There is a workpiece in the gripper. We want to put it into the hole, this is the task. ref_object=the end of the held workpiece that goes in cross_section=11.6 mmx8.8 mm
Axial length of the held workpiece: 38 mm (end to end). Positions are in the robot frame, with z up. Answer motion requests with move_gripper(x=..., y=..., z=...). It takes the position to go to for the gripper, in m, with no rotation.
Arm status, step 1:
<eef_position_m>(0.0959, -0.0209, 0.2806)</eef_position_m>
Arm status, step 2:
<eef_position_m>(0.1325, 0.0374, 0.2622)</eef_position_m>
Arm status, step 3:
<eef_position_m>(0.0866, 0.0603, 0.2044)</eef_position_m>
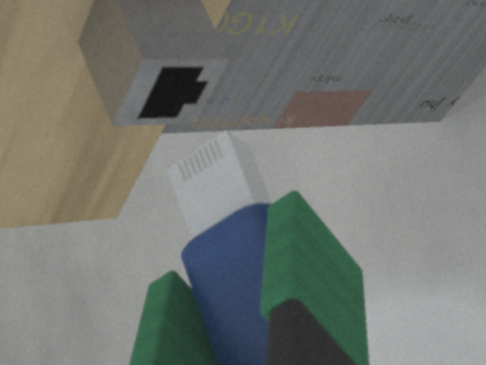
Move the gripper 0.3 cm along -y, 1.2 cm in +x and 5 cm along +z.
move_gripper(x=0.0986, y=0.0573, z=0.2544)
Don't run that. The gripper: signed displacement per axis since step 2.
(-0.0459, 0.0229, -0.0578)
